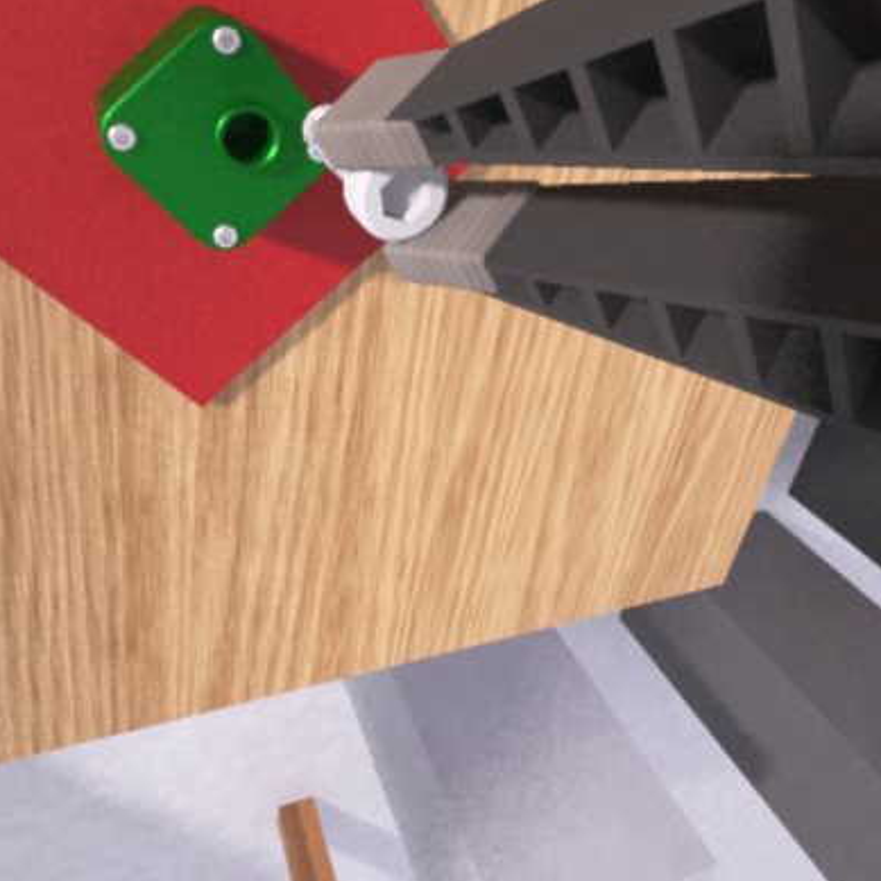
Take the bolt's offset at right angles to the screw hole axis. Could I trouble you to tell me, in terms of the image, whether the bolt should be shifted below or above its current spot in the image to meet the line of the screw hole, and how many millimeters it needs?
Below, 5.8 mm
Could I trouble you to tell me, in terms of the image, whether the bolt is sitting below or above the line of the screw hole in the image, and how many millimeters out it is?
Above, 5.8 mm
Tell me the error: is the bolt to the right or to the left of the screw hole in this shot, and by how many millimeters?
To the right, 11.8 millimeters
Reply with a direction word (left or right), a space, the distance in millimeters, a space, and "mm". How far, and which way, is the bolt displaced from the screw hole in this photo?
right 11.8 mm
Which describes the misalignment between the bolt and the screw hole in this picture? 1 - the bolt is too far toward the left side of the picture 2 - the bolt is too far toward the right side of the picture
2
